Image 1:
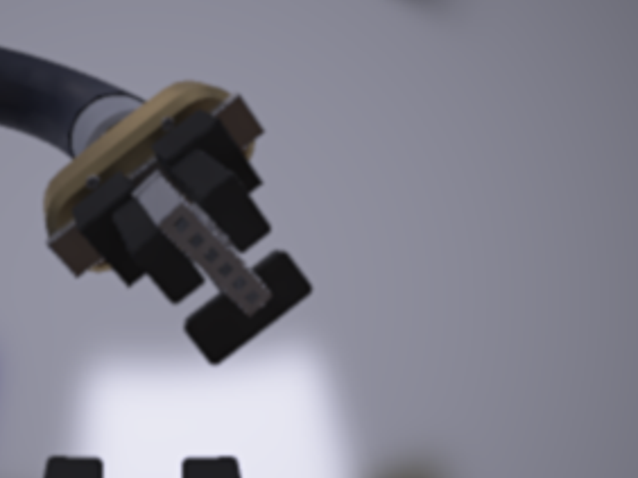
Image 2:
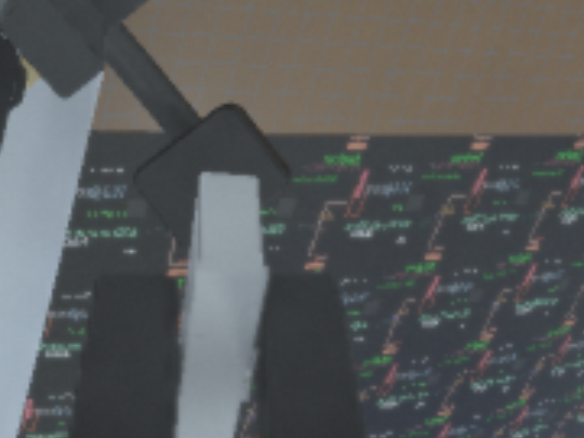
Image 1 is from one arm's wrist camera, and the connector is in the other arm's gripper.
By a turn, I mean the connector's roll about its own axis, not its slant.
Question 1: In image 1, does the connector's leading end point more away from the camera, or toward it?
Toward
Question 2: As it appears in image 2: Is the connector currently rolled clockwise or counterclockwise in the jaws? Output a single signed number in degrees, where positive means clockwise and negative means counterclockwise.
6
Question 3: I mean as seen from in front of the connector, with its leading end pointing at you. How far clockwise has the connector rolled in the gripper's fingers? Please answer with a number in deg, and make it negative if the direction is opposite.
-6
